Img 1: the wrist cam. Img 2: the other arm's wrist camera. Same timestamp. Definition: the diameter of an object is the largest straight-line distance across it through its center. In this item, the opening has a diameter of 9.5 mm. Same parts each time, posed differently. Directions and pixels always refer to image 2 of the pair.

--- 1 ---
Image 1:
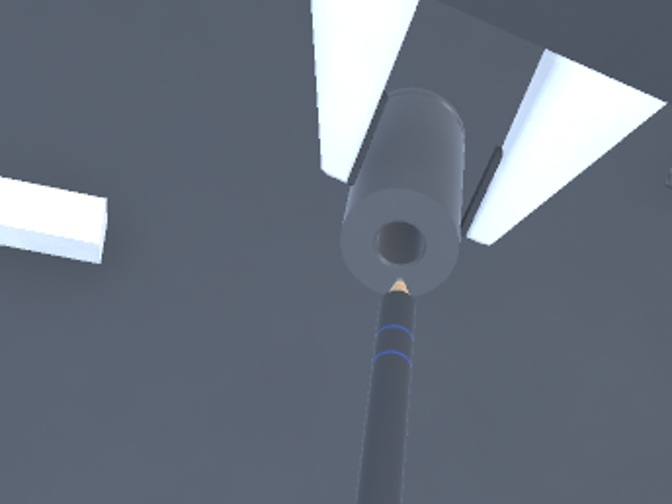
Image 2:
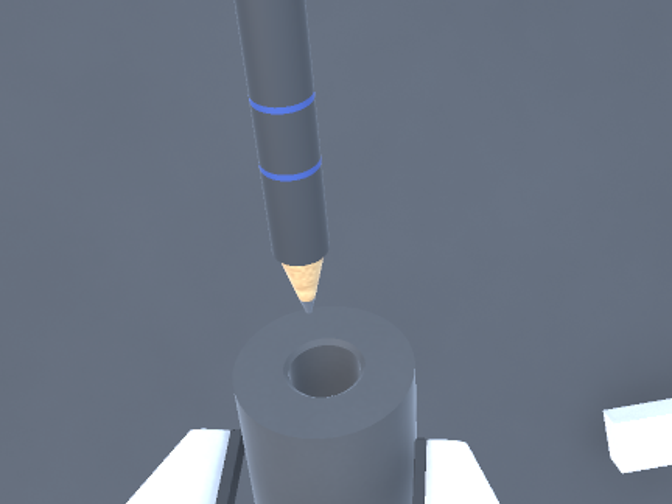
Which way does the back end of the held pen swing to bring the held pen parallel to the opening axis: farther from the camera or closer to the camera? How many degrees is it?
farther, 2 degrees
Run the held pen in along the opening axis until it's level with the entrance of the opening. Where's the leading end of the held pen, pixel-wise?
[313, 350]
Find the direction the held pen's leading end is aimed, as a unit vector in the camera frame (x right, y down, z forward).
[0.02, 0.80, 0.60]
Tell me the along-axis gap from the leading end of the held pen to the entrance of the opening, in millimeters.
7 mm

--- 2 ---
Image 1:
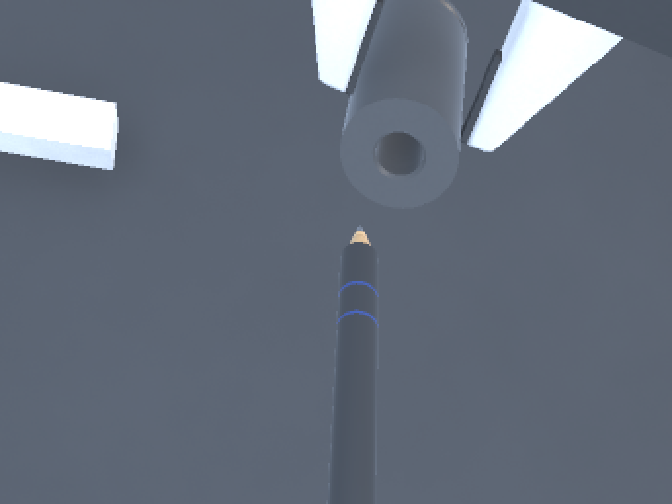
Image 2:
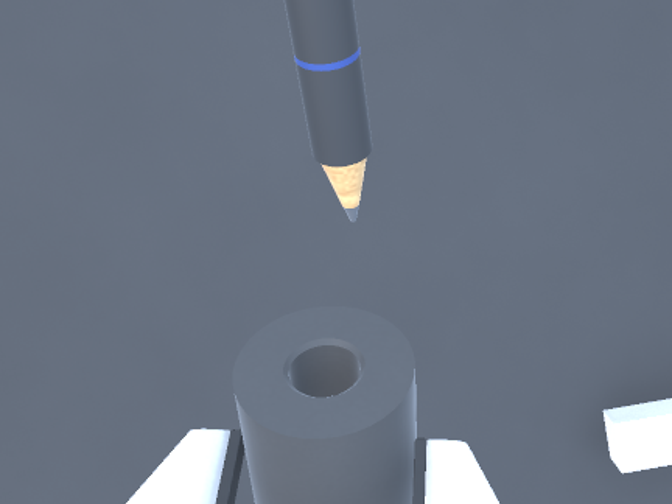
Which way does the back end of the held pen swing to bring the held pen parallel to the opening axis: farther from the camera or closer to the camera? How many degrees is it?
farther, 4 degrees
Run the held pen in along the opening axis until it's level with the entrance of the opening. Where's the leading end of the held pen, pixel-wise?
[361, 337]
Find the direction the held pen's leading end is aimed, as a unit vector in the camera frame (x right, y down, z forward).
[0.07, 0.78, 0.62]
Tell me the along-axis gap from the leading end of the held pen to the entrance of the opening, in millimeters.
20 mm

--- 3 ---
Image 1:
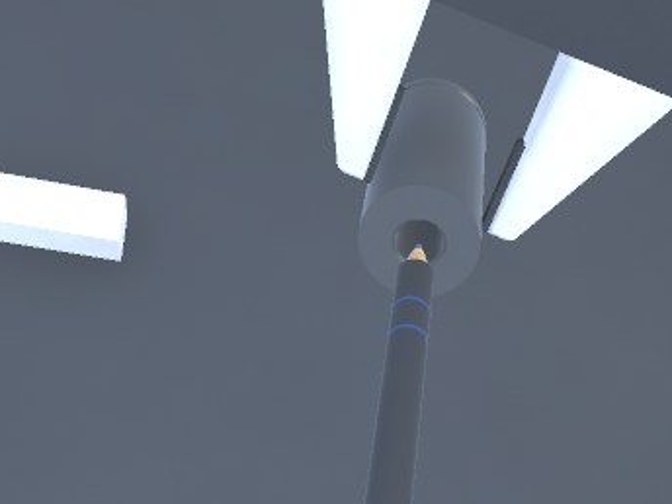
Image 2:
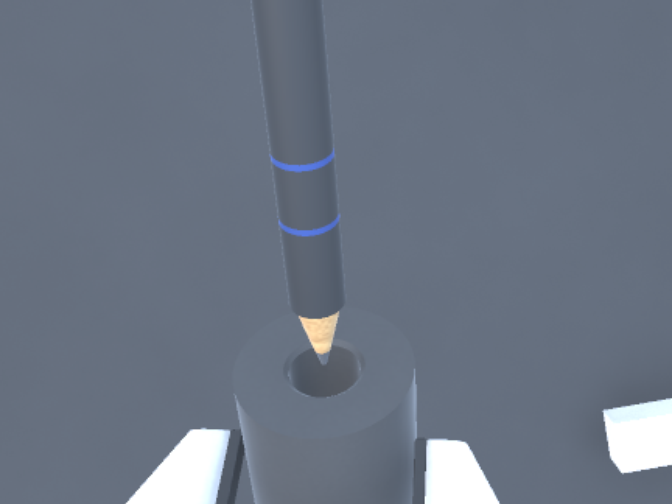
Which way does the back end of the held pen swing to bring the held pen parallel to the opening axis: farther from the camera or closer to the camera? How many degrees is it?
0 degrees
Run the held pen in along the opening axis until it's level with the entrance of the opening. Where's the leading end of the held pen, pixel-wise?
[324, 366]
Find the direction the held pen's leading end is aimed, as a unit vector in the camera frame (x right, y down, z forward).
[0.01, 0.83, 0.56]
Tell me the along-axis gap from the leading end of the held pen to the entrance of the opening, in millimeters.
1 mm

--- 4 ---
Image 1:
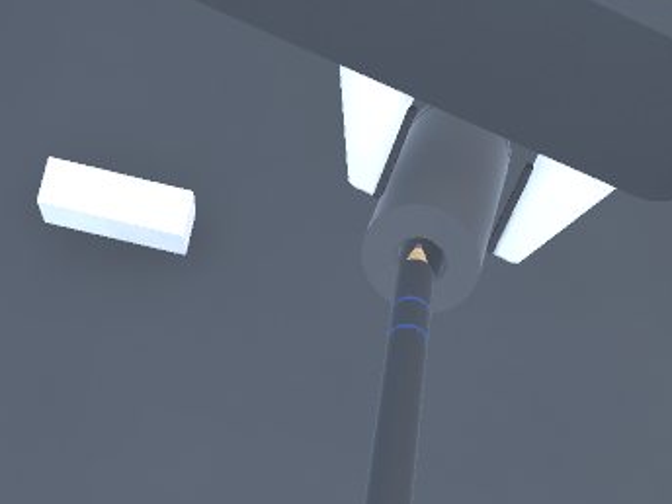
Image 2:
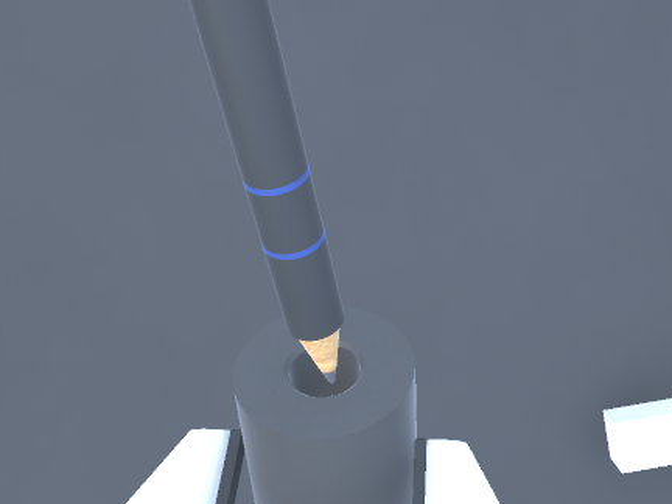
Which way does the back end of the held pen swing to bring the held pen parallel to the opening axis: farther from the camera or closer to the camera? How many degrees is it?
farther, 1 degree
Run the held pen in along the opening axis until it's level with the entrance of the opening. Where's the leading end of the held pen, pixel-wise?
[332, 389]
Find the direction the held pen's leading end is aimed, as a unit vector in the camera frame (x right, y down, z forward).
[0.13, 0.80, 0.59]
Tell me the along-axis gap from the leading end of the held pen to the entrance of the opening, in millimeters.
1 mm
